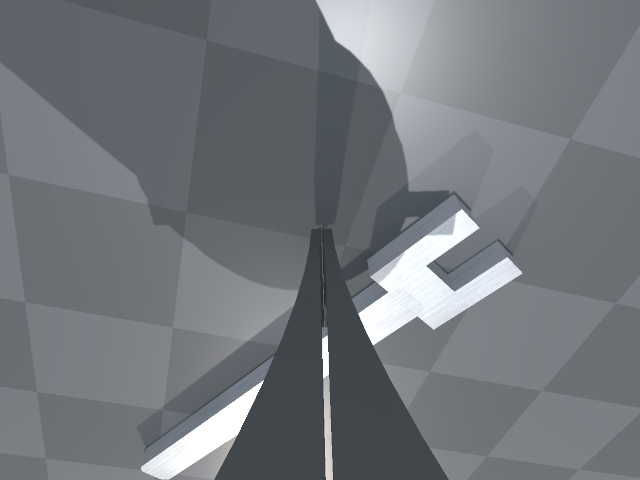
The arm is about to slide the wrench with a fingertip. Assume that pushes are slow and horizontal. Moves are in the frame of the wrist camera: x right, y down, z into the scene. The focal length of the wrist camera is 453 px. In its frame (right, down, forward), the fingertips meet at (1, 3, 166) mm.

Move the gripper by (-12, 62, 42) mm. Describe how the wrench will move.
It slides along with almost no turn.

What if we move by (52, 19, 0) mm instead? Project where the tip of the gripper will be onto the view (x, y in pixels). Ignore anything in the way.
(462, 299)
